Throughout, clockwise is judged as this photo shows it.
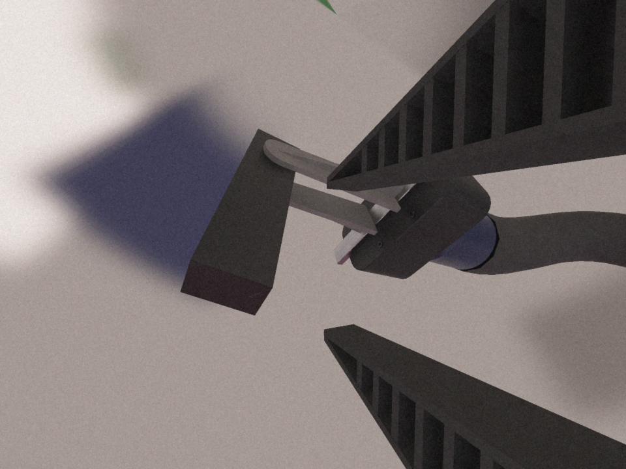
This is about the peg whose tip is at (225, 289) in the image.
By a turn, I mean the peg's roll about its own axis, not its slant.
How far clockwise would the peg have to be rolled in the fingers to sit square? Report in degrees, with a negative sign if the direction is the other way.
4.9
